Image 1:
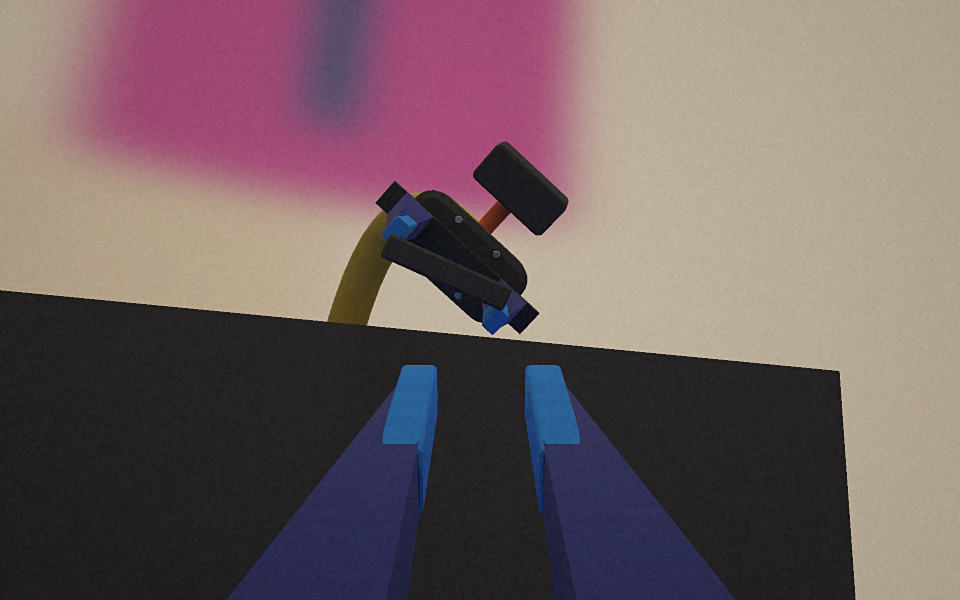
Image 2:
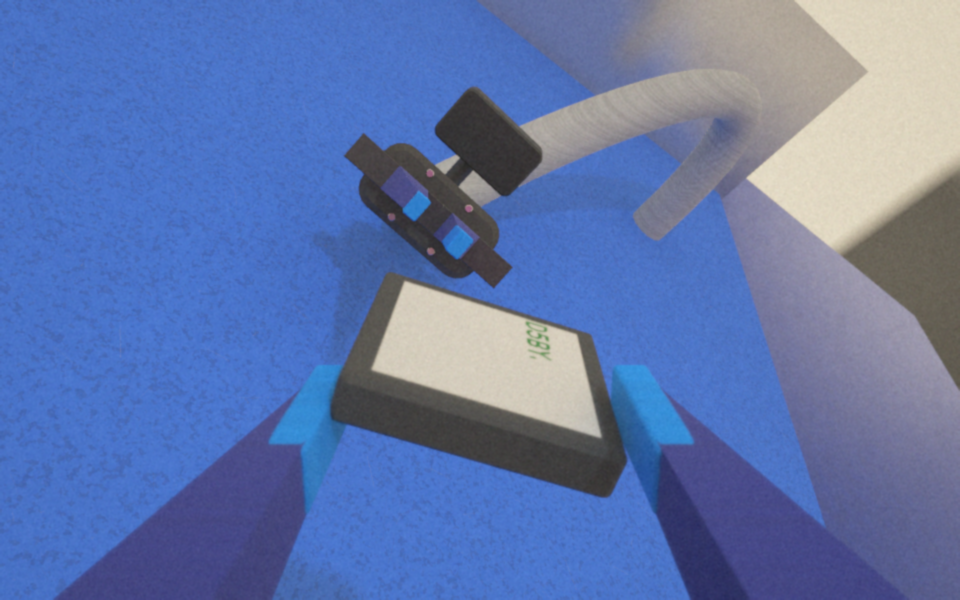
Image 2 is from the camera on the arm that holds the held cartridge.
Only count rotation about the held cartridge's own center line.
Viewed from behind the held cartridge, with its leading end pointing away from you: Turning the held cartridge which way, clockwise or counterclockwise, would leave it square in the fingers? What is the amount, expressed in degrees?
18° counterclockwise
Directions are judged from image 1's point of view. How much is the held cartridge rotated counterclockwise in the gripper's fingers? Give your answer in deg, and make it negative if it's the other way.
18
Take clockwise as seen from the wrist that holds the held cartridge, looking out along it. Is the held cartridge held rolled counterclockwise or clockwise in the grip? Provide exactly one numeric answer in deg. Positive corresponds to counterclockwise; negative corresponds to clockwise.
-18
